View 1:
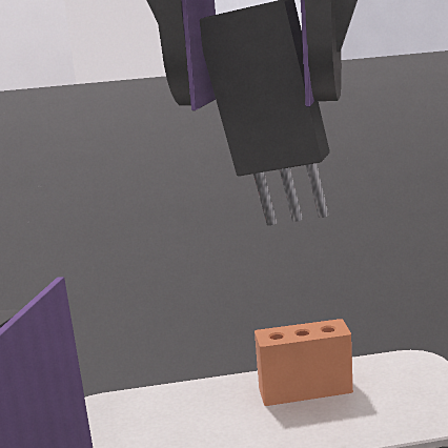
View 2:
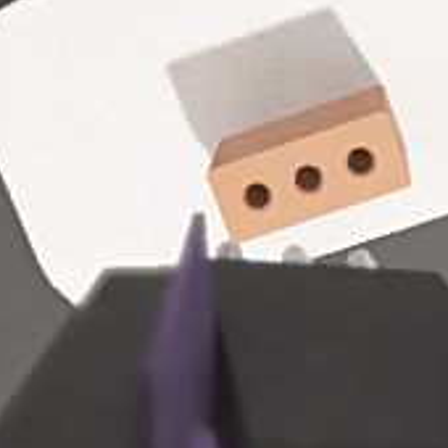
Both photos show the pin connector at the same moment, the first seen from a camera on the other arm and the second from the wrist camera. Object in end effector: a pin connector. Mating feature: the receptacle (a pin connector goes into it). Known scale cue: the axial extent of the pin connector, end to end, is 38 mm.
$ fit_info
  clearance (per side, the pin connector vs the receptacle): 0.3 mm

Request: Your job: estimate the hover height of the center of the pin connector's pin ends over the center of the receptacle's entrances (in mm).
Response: 22.9 mm
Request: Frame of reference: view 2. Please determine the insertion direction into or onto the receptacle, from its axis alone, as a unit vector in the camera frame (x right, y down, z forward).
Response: [0.07, -0.27, 0.96]
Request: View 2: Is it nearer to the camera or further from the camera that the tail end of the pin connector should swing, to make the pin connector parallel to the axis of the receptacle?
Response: further
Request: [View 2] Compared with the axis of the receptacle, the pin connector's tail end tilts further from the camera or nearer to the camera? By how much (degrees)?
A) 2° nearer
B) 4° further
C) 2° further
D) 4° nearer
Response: A
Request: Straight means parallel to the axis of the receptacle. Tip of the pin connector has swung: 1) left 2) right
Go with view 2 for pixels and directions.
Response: 1
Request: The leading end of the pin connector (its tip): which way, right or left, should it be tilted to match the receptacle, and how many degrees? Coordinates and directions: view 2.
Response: Right, 11°
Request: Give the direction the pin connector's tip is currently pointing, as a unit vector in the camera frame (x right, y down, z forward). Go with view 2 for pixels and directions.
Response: [-0.12, -0.26, 0.96]
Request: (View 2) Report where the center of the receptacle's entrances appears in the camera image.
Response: (308, 179)
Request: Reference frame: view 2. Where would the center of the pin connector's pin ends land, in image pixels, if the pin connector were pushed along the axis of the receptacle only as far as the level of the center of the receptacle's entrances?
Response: (305, 178)
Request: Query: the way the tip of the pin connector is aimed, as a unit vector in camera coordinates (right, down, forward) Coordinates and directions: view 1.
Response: [0.22, 0.92, 0.32]
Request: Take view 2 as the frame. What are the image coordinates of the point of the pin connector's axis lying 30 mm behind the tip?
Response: (372, 426)
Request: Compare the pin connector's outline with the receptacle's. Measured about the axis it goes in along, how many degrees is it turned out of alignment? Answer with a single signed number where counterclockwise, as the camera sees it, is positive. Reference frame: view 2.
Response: -27 degrees
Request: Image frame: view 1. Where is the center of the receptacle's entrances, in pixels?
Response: (302, 332)
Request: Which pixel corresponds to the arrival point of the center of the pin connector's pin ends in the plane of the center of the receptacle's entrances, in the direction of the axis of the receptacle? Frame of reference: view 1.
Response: (303, 332)
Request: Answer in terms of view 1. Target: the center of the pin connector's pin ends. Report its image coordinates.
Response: (297, 219)
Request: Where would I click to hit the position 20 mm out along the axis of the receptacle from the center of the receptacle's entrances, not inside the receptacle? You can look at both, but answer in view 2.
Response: (299, 246)
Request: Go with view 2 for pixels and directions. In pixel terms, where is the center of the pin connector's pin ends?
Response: (294, 257)
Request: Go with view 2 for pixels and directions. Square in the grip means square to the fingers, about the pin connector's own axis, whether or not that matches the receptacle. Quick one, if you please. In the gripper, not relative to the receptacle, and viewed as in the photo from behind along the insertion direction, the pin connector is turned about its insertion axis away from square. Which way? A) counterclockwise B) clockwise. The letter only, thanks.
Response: B
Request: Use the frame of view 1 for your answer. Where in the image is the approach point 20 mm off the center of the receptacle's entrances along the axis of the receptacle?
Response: (297, 234)
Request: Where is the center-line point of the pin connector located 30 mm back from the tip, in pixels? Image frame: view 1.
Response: (256, 57)
